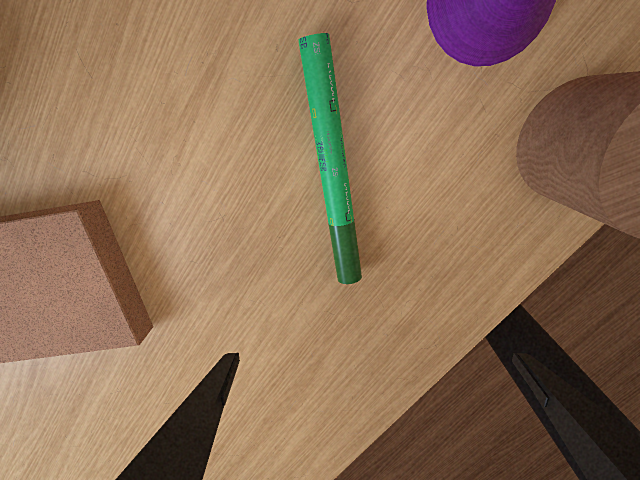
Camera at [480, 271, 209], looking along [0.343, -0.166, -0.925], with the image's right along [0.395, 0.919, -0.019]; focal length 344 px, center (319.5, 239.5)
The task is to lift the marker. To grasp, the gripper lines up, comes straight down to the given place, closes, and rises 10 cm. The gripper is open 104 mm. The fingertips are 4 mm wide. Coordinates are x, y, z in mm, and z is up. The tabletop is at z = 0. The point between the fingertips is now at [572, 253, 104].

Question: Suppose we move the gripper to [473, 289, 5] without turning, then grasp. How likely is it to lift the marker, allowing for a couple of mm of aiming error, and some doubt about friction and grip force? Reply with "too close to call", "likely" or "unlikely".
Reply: likely
